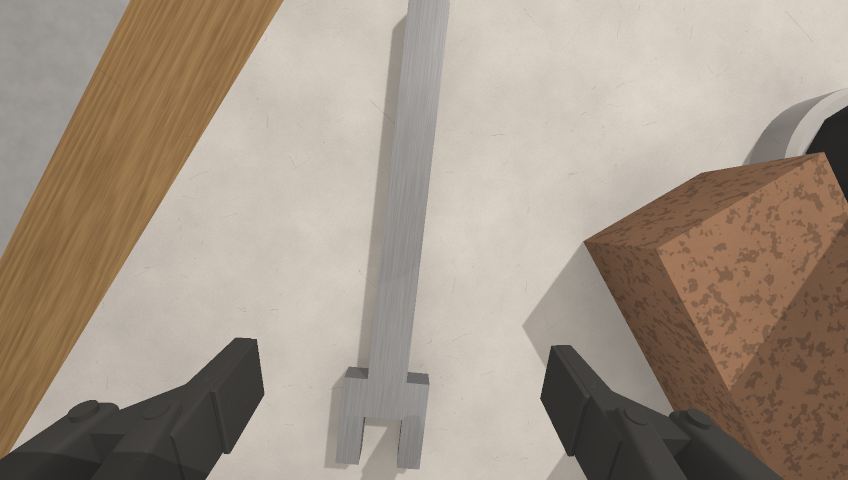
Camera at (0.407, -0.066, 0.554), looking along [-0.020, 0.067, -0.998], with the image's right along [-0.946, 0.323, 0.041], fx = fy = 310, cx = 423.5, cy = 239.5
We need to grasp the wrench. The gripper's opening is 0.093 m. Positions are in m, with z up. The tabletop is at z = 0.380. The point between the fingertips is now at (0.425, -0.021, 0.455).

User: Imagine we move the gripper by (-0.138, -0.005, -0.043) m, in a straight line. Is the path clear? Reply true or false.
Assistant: false
